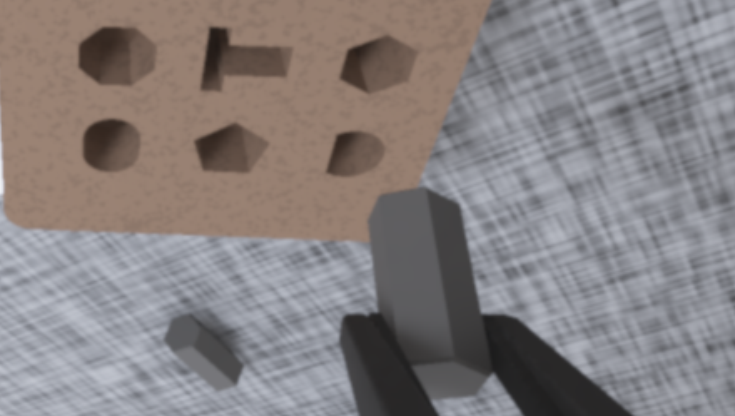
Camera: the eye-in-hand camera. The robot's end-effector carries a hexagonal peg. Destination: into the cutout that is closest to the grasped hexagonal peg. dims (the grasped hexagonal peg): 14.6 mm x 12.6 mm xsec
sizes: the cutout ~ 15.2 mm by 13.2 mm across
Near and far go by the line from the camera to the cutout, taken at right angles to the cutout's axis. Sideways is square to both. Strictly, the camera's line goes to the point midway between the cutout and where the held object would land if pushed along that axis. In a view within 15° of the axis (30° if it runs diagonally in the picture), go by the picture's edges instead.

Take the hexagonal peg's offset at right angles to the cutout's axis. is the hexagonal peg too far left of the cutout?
yes
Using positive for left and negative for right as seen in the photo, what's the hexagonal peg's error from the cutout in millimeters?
+2 mm
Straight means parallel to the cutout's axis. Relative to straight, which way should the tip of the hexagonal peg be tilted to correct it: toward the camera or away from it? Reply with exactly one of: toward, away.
away
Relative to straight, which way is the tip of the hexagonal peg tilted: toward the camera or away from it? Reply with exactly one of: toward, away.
toward
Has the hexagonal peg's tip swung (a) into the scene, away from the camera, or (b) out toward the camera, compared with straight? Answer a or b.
b
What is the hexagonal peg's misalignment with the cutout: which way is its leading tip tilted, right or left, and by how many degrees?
Right, 7 degrees
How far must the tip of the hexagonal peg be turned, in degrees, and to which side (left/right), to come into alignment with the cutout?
7 degrees, left
